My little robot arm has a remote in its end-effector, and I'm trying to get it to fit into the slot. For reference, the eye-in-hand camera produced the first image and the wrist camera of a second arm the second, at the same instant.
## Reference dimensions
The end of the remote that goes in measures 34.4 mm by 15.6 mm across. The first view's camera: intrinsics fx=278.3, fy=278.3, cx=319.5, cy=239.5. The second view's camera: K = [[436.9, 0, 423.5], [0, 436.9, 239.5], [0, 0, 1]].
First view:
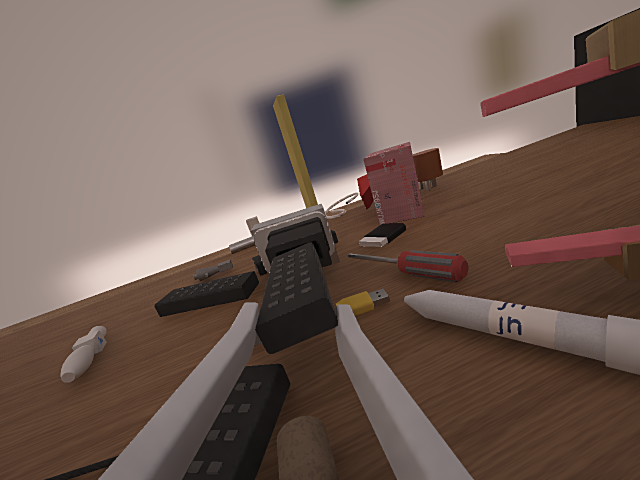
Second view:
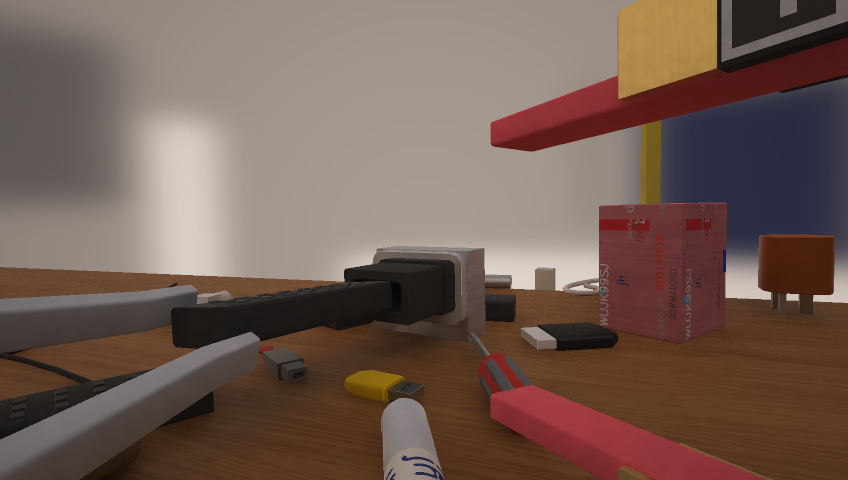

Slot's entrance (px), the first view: (299, 257)
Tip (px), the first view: (295, 258)
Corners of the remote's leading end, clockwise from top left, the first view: (271, 258), (311, 241), (319, 258), (280, 275)
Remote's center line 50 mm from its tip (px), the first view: (296, 281)
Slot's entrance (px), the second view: (375, 295)
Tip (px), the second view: (367, 295)
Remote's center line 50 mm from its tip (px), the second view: (302, 307)
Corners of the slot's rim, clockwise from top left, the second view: (351, 279), (399, 283), (400, 312), (352, 306)
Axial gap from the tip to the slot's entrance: 3.8 mm
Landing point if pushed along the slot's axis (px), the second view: (371, 294)
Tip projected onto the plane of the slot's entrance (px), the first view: (295, 257)
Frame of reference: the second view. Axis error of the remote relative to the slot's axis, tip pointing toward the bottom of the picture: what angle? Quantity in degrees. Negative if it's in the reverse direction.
+2.1
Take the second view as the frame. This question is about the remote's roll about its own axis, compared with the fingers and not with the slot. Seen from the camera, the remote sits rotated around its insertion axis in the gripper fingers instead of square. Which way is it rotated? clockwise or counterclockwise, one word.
counterclockwise
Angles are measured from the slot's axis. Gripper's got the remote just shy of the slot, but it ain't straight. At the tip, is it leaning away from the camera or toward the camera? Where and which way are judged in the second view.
Away
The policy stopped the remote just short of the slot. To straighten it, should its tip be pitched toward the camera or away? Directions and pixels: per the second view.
Its tip should be pitched toward the camera.
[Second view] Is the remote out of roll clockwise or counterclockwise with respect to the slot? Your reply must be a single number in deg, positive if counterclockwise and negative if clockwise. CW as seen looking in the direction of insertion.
+5.4
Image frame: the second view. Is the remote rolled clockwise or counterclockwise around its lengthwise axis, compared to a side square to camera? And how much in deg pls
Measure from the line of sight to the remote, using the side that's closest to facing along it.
Clockwise, 7.6°
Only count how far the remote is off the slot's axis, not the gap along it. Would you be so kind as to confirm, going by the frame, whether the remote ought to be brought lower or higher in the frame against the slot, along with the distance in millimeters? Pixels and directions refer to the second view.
Lower, 1.5 mm
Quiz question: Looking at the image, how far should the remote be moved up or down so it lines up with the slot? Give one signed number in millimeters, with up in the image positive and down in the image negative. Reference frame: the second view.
-1.5 mm
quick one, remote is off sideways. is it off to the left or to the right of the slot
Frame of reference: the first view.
to the left
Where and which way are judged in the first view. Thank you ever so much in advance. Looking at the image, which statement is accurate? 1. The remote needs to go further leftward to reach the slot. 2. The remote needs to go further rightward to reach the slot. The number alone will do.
2
